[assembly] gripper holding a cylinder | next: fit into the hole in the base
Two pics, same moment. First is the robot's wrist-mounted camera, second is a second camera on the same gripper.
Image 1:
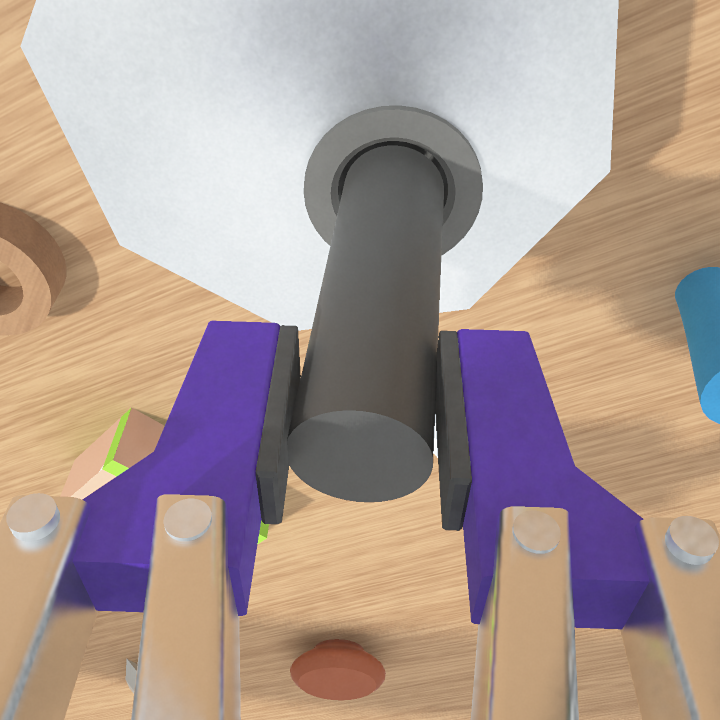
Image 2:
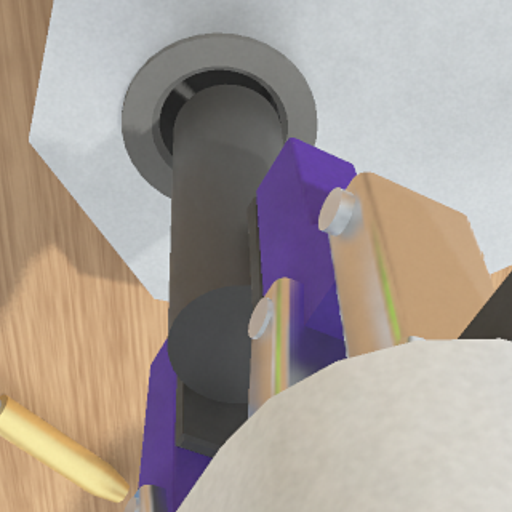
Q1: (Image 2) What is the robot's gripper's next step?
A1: Tilt the cylinder's back end 4 deg farther from the camera, pivoting on its leading end. Shift the cylinder 1.2 mm left. Then slide it straight in.
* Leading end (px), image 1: (393, 191)
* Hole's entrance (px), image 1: (392, 195)
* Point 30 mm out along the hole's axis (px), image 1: (393, 298)
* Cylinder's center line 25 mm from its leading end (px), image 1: (382, 277)
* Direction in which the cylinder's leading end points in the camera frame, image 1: [0.10, -0.70, 0.70]
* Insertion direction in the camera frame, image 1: [0.03, -0.69, 0.73]
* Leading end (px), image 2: (227, 135)
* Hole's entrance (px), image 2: (220, 128)
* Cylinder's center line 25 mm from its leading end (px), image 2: (232, 207)
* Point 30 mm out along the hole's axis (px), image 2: (222, 230)
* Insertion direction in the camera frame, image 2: [-0.07, -0.63, 0.78]
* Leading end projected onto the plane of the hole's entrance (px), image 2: (227, 132)
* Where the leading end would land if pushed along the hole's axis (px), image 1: (393, 188)
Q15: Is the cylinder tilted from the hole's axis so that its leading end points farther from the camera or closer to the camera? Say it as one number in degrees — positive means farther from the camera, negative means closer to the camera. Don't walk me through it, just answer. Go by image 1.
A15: -1
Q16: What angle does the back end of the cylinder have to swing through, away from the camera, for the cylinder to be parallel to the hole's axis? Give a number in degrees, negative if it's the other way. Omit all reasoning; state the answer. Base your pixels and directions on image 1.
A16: -1
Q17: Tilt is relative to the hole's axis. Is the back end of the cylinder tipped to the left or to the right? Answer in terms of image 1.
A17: left
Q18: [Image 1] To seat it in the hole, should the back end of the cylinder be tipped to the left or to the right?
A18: right
